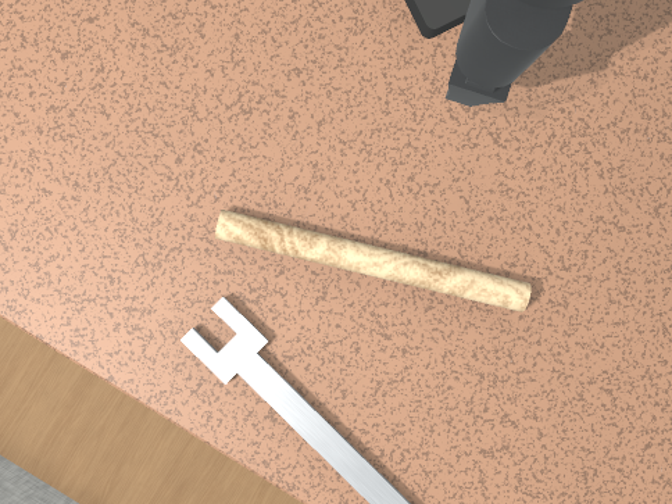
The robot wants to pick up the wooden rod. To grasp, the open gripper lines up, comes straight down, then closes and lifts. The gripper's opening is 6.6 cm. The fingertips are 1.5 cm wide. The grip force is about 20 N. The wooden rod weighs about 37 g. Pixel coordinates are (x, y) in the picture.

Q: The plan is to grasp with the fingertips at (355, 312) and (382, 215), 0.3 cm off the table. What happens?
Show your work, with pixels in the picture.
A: Way in: clear.
The fingers overlap it by 1.6 cm from their tips.
Width at the pads: 1.9 cm
Once gripped, the pads press on it head-on.
Weight: about 37 g
Center of mass: (372, 260), 0.1 cm horizontally from the middle of where it's gripped
The pads can hold that.
Answer: It's held firmly, and lifts cleanly.
